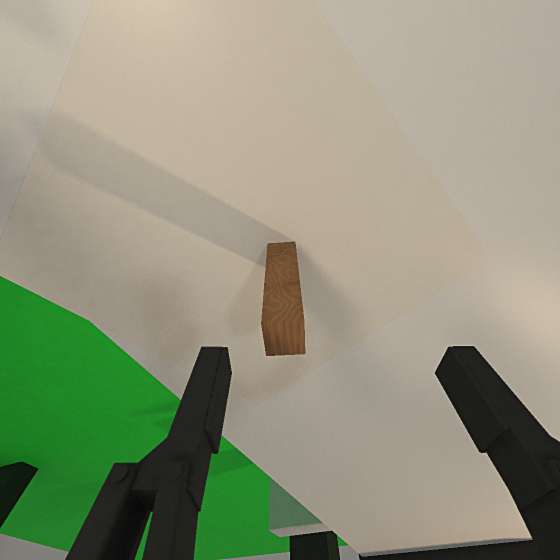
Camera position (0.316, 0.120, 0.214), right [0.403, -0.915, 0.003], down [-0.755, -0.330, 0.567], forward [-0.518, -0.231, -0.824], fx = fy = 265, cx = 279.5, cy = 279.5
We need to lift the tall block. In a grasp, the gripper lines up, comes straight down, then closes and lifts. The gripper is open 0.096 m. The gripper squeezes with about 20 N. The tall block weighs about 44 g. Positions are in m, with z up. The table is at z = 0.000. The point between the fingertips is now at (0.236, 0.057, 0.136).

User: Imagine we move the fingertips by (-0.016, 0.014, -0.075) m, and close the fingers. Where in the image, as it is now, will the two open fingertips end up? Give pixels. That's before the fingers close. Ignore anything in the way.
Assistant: (220, 282) and (355, 282)

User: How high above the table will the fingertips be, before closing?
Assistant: 0.060 m

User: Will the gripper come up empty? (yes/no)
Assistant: no

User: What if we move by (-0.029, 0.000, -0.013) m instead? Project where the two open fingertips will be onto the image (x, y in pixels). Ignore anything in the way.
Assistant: (217, 371) and (390, 371)

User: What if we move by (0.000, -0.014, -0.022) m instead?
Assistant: (260, 333) and (439, 332)

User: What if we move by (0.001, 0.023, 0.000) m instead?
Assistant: (180, 344) and (401, 344)

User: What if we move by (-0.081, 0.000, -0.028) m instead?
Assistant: (200, 397) and (337, 396)
